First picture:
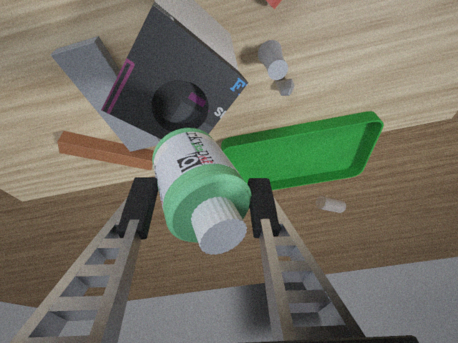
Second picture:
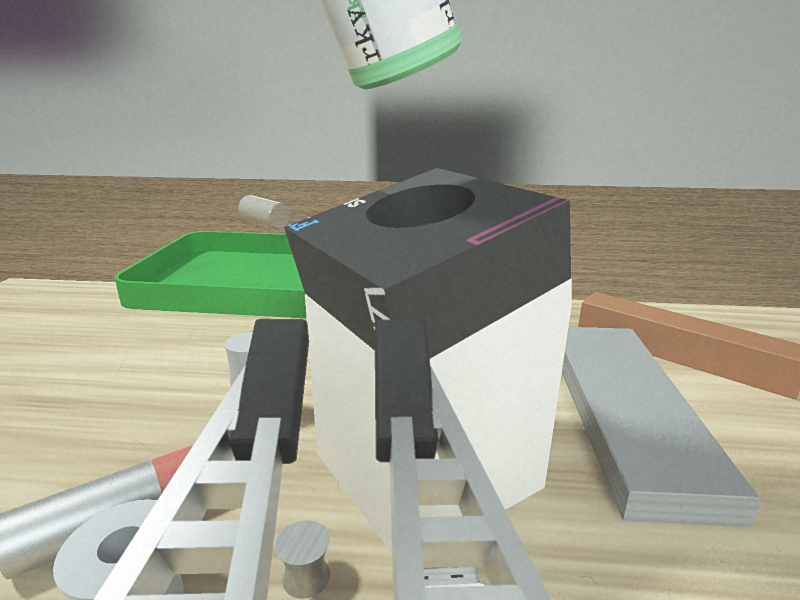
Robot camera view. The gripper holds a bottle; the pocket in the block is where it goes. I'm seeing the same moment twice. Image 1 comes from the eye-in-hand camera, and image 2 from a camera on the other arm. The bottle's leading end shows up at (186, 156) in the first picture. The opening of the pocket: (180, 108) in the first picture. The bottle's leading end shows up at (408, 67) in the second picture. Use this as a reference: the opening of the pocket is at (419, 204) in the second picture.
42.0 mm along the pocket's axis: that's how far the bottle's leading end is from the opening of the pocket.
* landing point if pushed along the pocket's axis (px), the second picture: (429, 193)
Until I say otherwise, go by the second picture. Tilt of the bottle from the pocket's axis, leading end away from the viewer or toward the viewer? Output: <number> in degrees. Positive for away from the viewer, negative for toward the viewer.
1.0
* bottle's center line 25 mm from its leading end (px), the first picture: (198, 183)
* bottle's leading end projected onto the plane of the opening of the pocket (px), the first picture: (181, 121)
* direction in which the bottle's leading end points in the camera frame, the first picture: [-0.38, -0.54, 0.75]
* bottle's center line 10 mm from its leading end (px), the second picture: (397, 34)
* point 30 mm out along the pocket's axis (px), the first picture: (183, 131)
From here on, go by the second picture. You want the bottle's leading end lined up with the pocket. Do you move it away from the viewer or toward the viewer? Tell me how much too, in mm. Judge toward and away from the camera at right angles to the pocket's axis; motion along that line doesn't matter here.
toward, 8.8 mm
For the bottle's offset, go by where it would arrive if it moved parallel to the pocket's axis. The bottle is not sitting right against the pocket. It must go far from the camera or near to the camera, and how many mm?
Near to the camera, by 8.8 mm.
